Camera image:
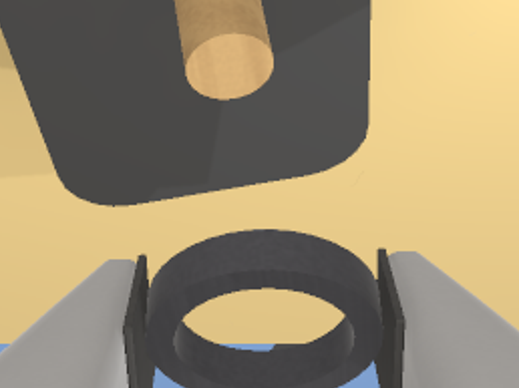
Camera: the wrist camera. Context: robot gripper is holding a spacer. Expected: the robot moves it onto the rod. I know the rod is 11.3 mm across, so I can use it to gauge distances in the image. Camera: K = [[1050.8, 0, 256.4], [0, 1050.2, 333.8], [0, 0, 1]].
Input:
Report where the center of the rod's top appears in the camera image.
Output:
[229, 67]
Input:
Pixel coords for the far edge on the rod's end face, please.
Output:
[235, 98]
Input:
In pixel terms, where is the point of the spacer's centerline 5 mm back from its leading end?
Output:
[264, 339]
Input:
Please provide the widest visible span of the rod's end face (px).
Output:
88
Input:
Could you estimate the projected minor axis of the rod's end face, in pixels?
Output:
64
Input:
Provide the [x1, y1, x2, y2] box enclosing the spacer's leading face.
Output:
[147, 227, 378, 364]
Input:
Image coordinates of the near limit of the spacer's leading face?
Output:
[250, 228]
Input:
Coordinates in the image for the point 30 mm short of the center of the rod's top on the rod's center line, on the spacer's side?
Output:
[265, 259]
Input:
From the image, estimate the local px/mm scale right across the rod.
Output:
7.9
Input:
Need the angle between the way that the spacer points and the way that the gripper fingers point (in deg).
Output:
26
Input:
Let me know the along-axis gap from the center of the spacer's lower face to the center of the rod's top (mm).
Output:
35.7
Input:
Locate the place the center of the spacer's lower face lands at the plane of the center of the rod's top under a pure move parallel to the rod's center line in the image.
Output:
[220, 68]
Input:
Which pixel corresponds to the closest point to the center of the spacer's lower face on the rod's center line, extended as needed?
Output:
[273, 301]
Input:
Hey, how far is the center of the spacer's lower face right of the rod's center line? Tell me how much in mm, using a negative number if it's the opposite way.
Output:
-1.1
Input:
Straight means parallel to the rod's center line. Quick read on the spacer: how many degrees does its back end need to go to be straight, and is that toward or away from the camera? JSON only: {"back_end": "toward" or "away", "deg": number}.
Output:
{"back_end": "away", "deg": 4}
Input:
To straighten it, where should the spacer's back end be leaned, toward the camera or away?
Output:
It should be leaned away from the camera.
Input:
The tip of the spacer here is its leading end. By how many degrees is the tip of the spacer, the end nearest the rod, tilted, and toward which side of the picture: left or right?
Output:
7° to the right
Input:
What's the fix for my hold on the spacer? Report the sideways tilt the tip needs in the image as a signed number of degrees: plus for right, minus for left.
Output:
-7°
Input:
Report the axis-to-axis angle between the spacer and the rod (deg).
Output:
8
